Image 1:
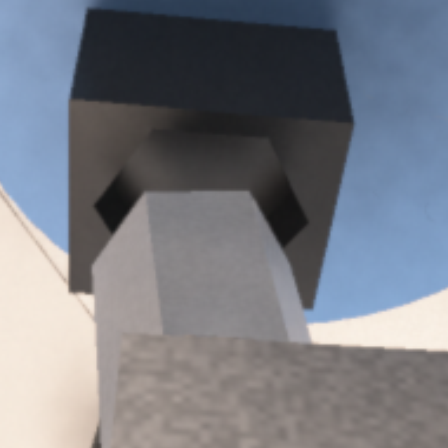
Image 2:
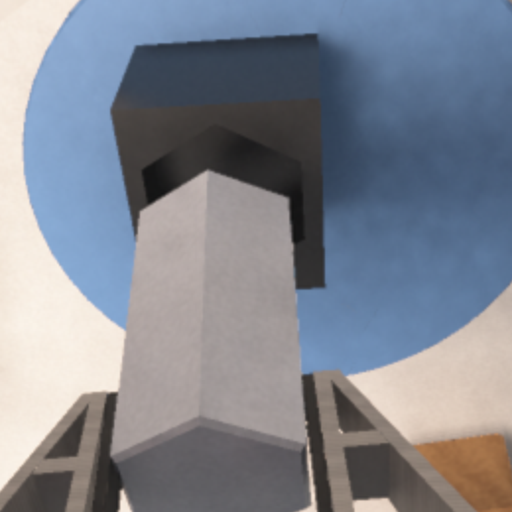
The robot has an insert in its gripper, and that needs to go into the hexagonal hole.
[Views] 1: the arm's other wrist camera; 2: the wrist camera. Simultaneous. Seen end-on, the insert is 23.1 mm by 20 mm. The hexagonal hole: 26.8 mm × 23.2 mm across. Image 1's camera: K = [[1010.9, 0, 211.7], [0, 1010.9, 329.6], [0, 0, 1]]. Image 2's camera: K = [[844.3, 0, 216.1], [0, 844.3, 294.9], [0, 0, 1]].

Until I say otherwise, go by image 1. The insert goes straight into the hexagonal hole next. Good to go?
Not yet. Swing the insert's tail end 6.7° to the left and 2.8° away from the viewer, pivoting on its tip. Shift the insert 1.1 mm to the right. Then push it straight in.
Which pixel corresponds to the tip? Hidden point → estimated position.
[191, 261]
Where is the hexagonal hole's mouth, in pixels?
[201, 214]
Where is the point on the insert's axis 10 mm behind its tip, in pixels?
[200, 316]
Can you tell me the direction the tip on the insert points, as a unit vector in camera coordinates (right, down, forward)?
[-0.12, -0.65, 0.75]
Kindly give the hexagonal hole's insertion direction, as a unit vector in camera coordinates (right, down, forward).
[0.00, -0.69, 0.73]
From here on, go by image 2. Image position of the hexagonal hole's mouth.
[224, 205]
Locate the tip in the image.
[218, 234]
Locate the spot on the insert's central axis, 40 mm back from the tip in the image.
[214, 482]
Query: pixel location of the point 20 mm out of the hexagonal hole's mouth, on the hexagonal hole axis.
[213, 288]
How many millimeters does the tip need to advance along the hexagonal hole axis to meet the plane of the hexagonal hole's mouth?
9.2 mm
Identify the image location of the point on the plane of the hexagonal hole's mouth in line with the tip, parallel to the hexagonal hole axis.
[223, 198]
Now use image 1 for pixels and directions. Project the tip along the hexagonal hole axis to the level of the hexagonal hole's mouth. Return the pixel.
[192, 213]
